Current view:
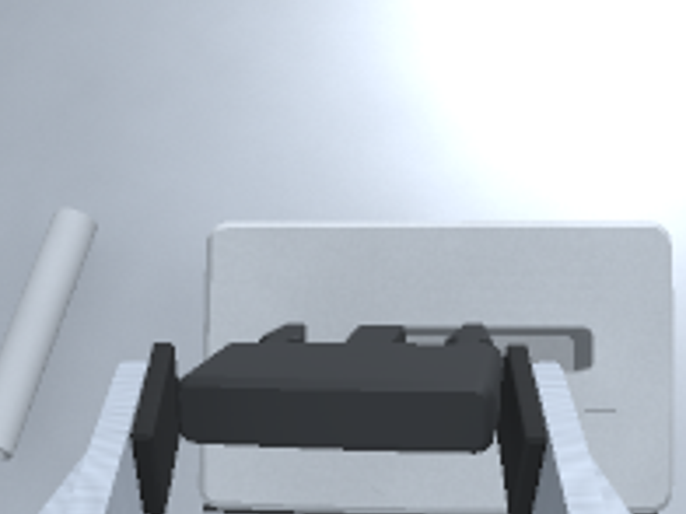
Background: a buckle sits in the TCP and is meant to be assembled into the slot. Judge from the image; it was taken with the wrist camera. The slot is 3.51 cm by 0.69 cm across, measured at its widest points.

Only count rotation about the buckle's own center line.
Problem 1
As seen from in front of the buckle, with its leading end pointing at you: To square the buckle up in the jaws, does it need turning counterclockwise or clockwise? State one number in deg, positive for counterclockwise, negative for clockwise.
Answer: 3
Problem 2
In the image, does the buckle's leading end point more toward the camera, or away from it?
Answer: Away
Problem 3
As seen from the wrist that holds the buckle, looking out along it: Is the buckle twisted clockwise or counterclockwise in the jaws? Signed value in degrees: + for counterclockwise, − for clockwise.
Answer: 3
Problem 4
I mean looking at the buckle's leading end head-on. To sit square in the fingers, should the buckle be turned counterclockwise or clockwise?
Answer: Counterclockwise
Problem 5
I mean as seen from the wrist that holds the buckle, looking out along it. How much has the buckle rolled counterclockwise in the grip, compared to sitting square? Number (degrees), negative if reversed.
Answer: 3
